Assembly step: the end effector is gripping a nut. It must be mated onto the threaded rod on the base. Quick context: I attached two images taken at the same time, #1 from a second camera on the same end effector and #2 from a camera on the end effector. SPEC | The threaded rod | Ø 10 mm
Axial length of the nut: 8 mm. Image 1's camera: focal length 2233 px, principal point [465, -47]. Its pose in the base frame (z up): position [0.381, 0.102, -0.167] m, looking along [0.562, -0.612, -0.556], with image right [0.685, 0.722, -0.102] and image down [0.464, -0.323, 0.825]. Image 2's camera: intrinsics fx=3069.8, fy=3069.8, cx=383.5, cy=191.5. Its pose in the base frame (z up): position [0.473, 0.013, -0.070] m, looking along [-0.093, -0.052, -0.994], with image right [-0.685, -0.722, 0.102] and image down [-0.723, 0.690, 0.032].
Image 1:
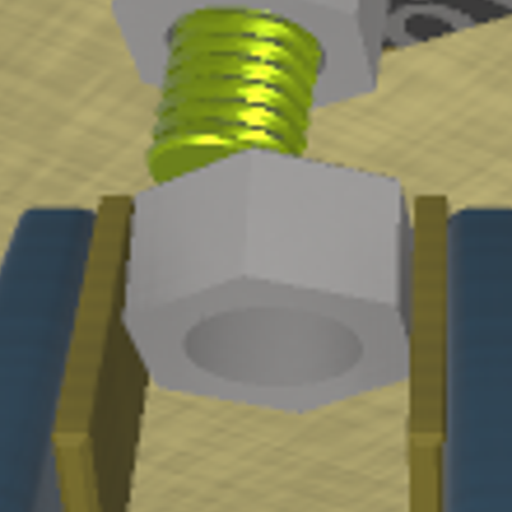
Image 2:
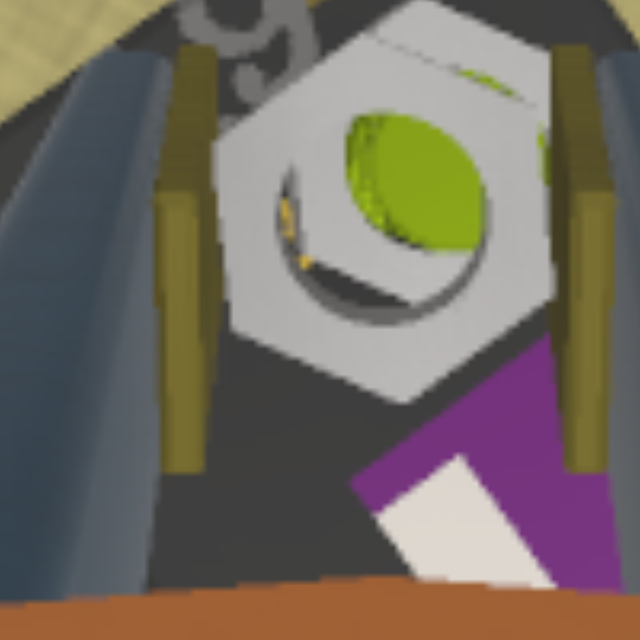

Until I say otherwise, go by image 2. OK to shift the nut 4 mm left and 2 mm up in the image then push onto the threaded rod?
No. That move goes the wrong way. Tilt the nut's back end 5.9° right, pivoting on its leading end. Move the nut 4 mm right and 2 mm up in the image. Then guide it straight on.
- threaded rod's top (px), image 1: [222, 179]
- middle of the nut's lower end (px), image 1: [280, 221]
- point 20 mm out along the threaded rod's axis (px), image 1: [165, 482]
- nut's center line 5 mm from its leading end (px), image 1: [276, 294]
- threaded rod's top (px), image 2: [458, 162]
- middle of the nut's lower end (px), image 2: [383, 207]
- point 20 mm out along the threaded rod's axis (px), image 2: [512, 172]
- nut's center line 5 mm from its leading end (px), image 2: [383, 214]
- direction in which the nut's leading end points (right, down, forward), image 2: [0.00, -0.06, 1.00]
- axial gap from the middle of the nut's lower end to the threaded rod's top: 4 mm
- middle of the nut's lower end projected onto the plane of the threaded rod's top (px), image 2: [376, 205]
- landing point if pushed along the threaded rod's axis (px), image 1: [289, 168]
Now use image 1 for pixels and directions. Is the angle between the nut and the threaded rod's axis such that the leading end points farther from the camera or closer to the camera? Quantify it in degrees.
farther, 2.8°
